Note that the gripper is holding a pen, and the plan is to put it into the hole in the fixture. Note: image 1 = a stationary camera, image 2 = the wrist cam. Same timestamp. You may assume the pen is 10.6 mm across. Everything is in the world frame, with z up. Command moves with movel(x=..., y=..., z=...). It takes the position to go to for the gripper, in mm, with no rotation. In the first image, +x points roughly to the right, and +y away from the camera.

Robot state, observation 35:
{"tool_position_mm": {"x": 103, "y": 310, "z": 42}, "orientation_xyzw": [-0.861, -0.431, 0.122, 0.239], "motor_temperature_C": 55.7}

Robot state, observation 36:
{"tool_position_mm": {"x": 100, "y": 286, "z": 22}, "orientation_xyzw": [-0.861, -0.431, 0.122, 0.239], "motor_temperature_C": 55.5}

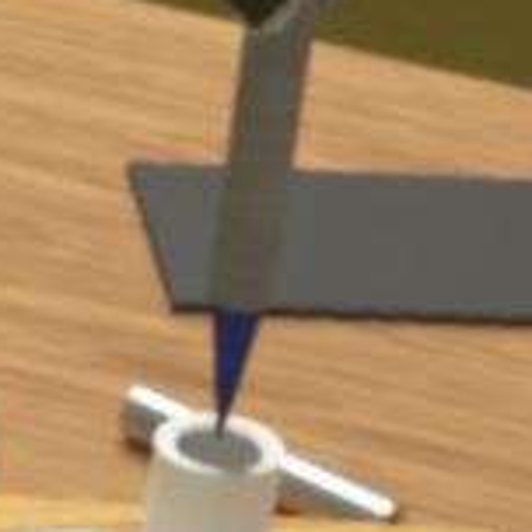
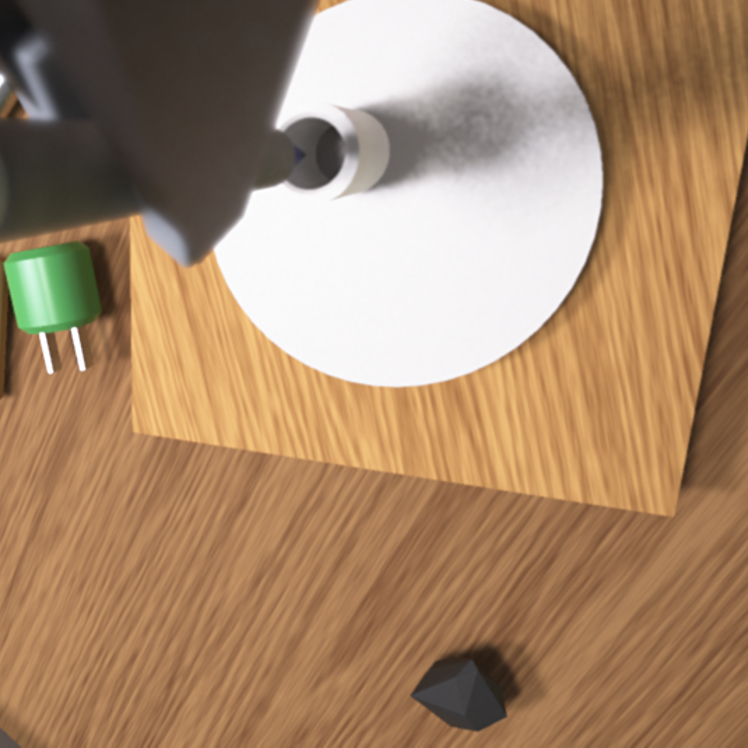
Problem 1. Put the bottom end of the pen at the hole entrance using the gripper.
movel(x=100, y=285, z=21)
